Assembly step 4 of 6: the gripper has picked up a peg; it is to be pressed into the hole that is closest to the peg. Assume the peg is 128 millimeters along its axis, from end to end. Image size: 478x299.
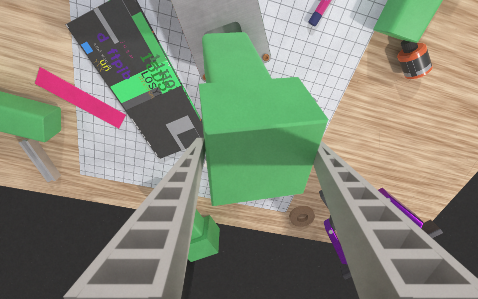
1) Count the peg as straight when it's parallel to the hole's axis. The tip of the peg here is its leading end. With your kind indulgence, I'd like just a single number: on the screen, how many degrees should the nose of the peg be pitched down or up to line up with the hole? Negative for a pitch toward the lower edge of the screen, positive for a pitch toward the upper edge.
-14°
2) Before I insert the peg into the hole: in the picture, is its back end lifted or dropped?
Dropped
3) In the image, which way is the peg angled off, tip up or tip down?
Tip up
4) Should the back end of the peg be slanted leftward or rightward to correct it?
It should be slanted leftward.
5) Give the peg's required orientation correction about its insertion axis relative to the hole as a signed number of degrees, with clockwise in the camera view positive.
-17°
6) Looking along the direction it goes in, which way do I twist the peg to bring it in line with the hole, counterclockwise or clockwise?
Twist it 17° counterclockwise.
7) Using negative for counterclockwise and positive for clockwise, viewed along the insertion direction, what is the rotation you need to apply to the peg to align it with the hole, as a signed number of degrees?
-17°
